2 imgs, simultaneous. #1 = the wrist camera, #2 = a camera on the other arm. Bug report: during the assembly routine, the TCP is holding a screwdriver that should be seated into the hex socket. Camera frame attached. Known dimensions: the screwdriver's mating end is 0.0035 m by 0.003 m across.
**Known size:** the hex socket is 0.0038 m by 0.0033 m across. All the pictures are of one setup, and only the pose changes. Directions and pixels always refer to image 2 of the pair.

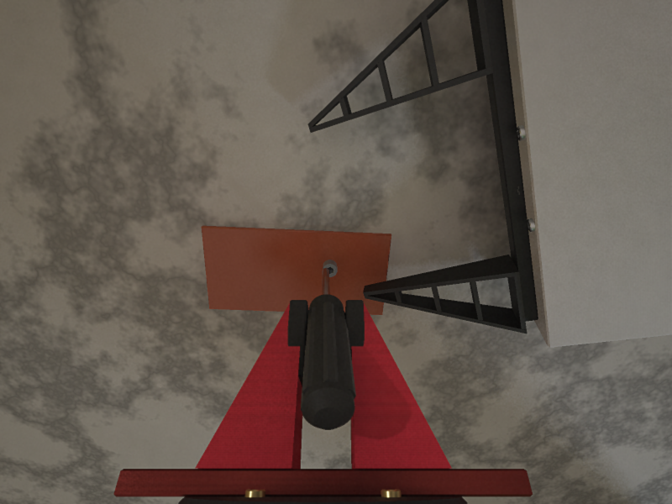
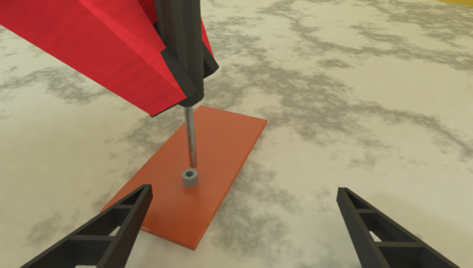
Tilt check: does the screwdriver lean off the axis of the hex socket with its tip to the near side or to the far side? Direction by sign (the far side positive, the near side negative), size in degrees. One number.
+2

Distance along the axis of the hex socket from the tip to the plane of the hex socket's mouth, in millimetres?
3.4 mm

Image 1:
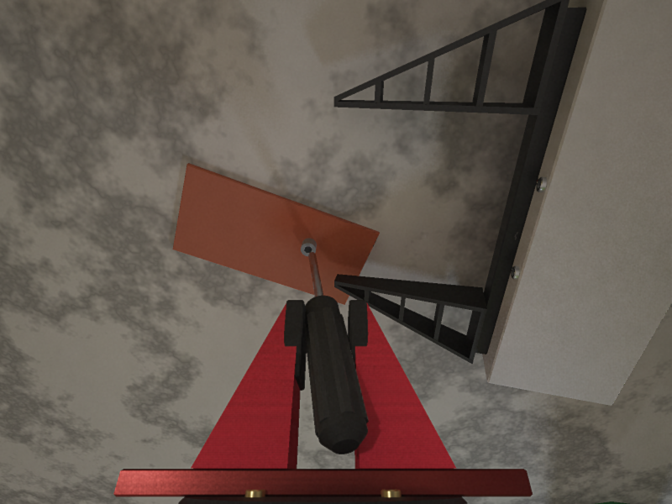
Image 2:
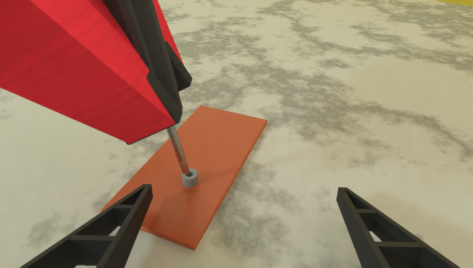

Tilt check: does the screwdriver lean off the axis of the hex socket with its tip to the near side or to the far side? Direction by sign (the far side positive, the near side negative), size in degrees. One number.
+9

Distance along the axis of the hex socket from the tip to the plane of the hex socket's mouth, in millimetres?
3.1 mm

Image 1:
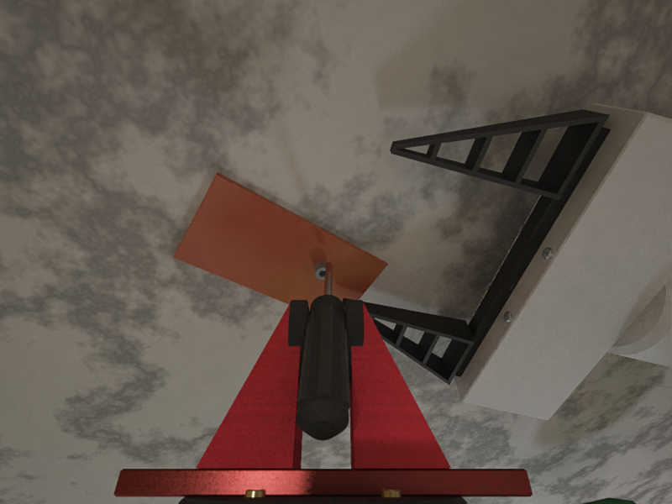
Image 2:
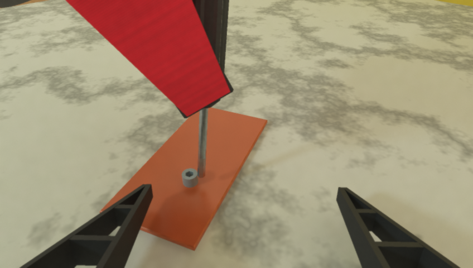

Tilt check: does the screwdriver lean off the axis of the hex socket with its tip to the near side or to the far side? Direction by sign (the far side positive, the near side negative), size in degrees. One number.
-9

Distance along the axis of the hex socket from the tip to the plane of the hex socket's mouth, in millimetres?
0.4 mm

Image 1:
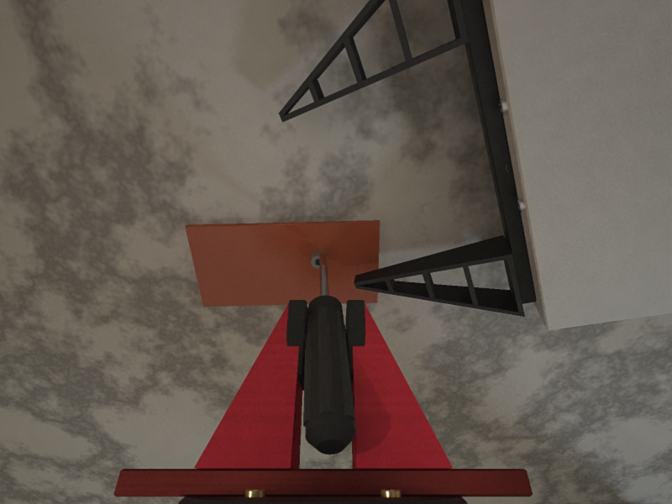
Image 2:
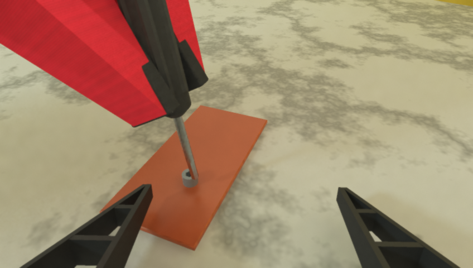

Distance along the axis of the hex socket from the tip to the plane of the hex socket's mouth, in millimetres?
1.5 mm
